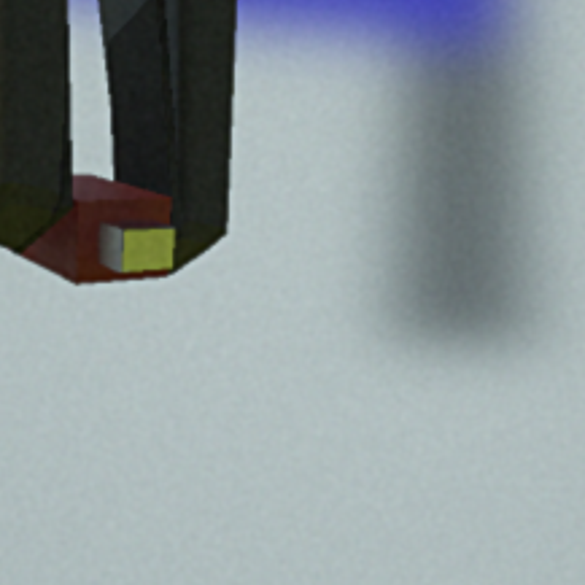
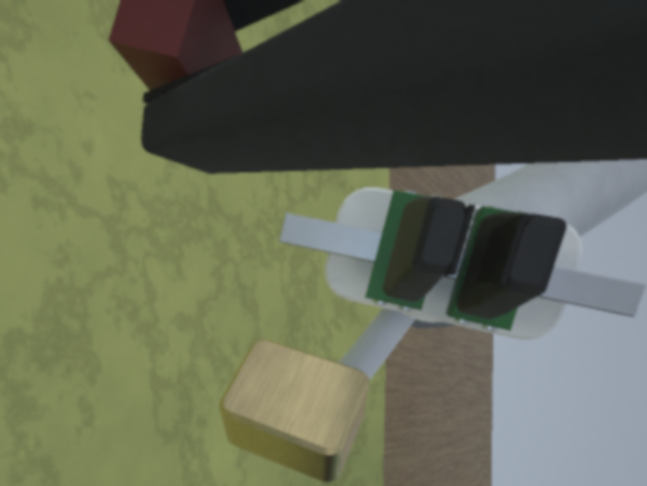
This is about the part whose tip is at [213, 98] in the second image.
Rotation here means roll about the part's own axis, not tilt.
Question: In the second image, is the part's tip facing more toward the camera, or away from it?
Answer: Away
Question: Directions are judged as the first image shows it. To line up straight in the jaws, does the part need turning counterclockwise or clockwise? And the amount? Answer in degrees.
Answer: Clockwise, 13 degrees
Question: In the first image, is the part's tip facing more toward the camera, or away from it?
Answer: Toward
